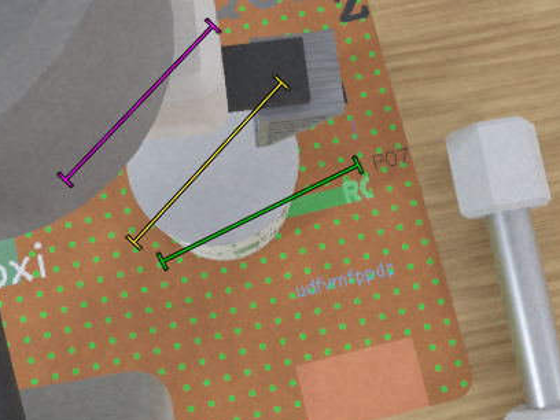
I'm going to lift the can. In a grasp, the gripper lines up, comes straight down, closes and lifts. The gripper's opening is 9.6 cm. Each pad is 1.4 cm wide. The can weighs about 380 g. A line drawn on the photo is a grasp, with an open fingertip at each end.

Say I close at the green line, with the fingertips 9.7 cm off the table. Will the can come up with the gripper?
No.
